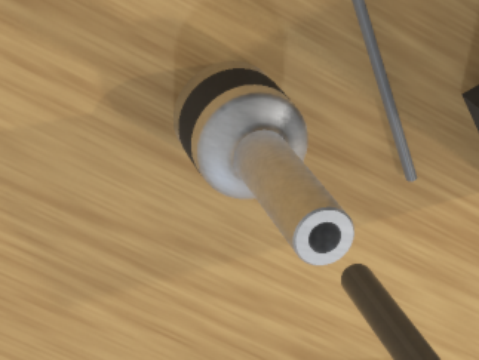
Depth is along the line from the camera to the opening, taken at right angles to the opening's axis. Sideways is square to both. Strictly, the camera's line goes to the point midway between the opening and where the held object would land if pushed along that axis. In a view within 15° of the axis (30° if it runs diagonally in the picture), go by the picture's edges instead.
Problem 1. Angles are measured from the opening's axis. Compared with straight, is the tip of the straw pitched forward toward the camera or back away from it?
The tip is pitched back away from the camera.
